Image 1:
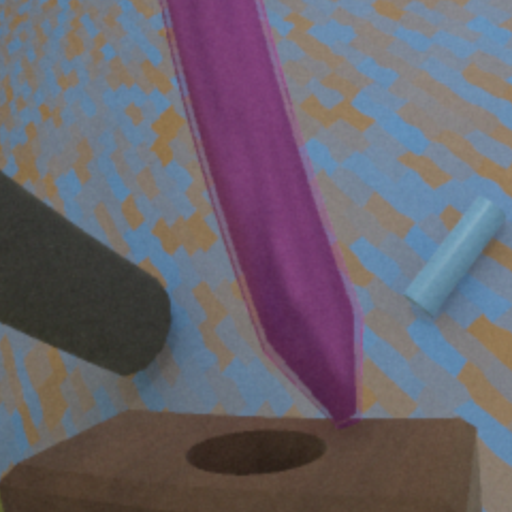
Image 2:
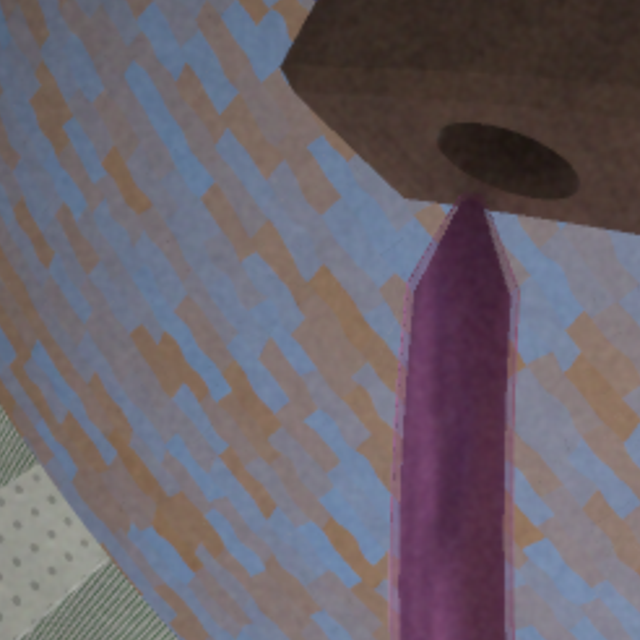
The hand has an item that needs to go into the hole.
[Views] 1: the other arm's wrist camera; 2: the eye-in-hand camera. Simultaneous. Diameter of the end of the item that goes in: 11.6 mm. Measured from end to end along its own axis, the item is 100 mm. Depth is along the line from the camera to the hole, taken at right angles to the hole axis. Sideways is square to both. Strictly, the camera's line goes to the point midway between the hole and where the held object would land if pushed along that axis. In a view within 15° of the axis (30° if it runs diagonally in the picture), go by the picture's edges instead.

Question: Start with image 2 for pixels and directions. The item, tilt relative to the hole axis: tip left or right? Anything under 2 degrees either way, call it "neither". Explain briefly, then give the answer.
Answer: Tip at [472, 198]
30 mm back along its center line: [452, 487]
If it were straight, that would be at [376, 479]
The difference has a component of 73.0 px right
At about 10.27 px/mm, that's 73.0 / 10.27 = 7.1 mm
Its rear end leans asin(7.1 / 30) = 14° that way, so its tip points left
So: left
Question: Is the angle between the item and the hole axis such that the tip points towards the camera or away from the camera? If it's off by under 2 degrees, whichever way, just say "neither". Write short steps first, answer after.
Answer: If it were straight, the item would be seen about 71° from end-on
It's seen about 61° from end-on
Its rear end leans 71 - 61 = 10° towards the camera, so its tip points away from the camera
So: away
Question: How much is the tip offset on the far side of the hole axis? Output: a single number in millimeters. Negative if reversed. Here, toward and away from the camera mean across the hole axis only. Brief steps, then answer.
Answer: Image 2: tip at [472, 198], hole at [507, 163]
Image 1: tip at [349, 423], hole at [256, 450]
Let g be the gap along the axis, d the offset away from image 2's camera, and s the offset to the right in image 2
s ≈ -1.9 mm
In image 2 it looks 4.7 mm out along the axis: 0.93 g + 0.38 d + 0.01 s = 4.7
In image 1 it looks 10.3 mm across the axis (right is positive): 0.82 d - 0.57 s = 10.3
Solving: g = 0.5 mm, d = 11.2 mm
So: 11.2
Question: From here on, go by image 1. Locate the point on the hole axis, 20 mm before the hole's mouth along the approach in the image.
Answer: [239, 245]
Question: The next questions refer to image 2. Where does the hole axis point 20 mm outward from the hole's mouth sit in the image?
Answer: [432, 368]
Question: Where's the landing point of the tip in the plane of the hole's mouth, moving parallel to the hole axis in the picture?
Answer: [473, 194]
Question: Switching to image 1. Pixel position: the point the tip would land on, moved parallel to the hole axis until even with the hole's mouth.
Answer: [349, 428]
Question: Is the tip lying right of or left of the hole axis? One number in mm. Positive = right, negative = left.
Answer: 9.9
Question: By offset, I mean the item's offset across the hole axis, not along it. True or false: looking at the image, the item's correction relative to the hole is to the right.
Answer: False
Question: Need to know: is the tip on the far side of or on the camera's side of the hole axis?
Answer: far side
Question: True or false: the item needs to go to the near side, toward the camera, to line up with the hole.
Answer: True
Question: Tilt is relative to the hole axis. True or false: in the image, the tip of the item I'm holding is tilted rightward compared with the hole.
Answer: True
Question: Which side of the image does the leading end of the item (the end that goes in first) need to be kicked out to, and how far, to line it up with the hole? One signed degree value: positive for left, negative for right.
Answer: 17°
